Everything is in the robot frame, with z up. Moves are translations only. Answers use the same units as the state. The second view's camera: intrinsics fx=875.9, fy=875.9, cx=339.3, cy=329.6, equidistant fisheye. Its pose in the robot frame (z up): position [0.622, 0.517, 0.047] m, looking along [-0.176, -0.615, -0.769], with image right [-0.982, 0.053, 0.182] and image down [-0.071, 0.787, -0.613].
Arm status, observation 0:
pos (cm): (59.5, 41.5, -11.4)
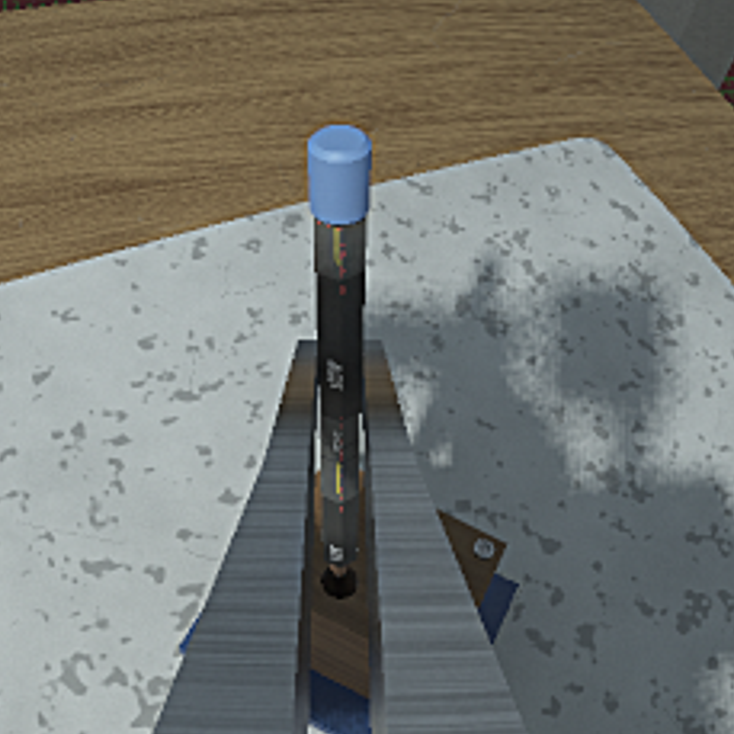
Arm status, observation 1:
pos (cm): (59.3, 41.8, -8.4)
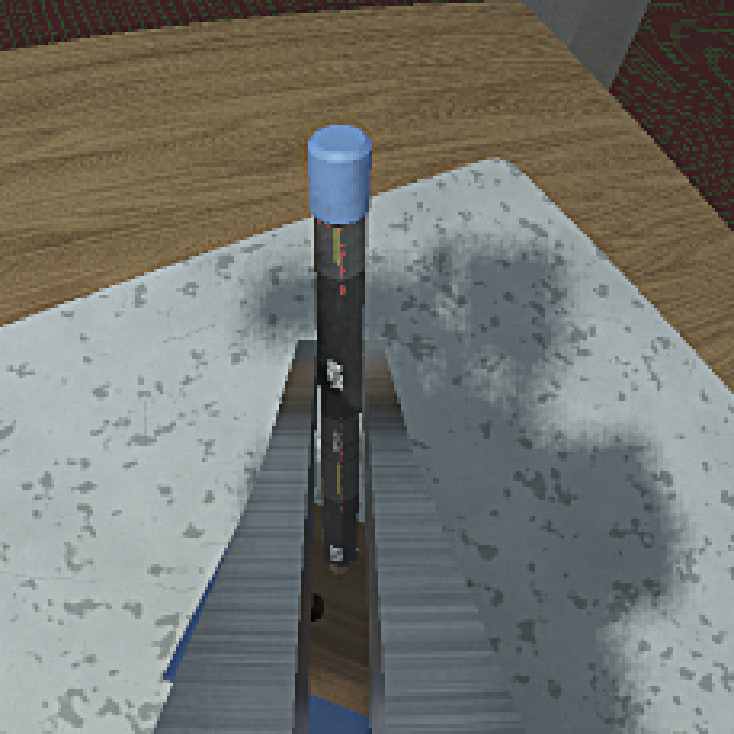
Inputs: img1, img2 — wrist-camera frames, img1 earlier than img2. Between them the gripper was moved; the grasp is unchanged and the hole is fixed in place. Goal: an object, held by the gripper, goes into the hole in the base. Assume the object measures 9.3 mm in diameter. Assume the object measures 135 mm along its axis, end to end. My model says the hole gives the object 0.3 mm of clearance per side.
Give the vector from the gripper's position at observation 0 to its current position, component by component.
(-0.2, 0.3, 3.0)
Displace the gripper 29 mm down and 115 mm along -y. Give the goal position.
(59.3, 30.3, -11.3)
